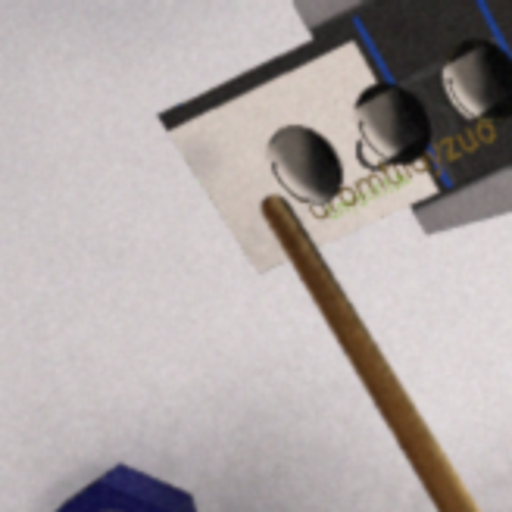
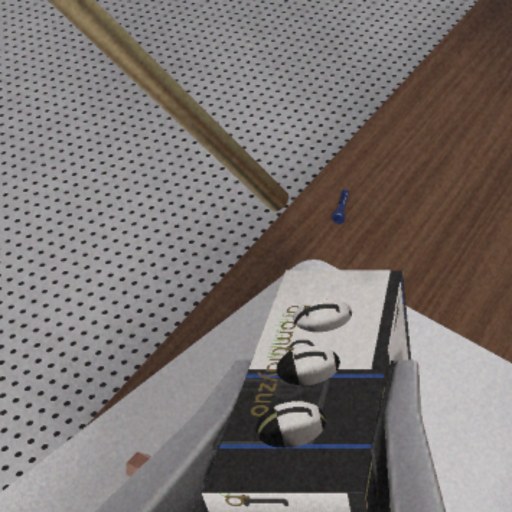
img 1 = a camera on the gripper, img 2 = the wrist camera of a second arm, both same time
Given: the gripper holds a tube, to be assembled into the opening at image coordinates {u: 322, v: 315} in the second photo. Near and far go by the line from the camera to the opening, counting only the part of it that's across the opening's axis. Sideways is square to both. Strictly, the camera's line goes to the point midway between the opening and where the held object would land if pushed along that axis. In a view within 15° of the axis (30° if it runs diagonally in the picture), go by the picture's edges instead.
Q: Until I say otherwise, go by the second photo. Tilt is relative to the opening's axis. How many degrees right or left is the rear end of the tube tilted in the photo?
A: 27° left.
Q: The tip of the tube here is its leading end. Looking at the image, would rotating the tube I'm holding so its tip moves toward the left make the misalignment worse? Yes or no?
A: No
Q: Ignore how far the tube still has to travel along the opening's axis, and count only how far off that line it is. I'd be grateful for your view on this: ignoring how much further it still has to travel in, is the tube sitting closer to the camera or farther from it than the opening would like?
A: closer
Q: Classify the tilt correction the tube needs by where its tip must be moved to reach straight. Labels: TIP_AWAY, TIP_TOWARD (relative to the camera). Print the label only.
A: TIP_TOWARD
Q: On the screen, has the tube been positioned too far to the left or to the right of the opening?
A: It has been positioned too far to the left.
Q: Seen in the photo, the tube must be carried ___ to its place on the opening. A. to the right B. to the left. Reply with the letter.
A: A
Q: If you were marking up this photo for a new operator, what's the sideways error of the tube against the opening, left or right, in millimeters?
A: Left, 3.7 mm
